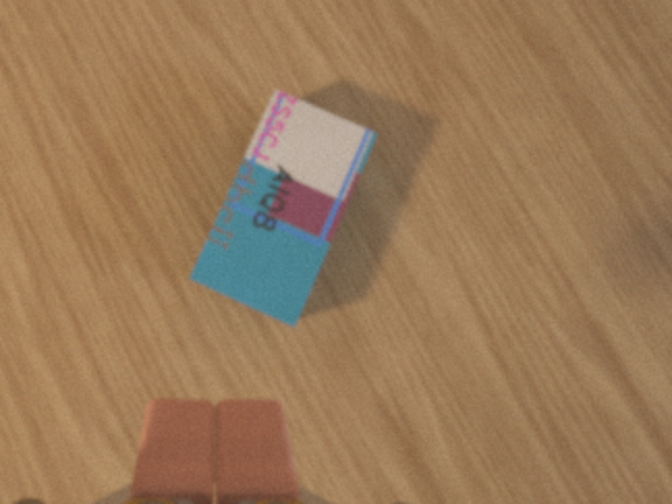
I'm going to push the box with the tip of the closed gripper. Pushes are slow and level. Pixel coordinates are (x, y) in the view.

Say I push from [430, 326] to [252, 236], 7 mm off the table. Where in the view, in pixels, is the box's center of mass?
[280, 209]

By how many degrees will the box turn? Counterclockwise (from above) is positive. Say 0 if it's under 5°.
-46
